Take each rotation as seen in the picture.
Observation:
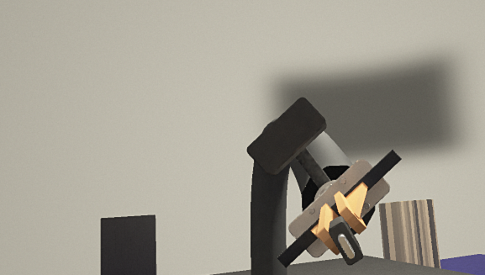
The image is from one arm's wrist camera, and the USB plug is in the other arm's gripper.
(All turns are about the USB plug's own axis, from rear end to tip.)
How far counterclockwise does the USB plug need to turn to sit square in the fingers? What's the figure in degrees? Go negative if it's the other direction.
12
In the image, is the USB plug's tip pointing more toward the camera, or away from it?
Toward
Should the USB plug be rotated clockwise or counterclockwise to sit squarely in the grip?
Counterclockwise
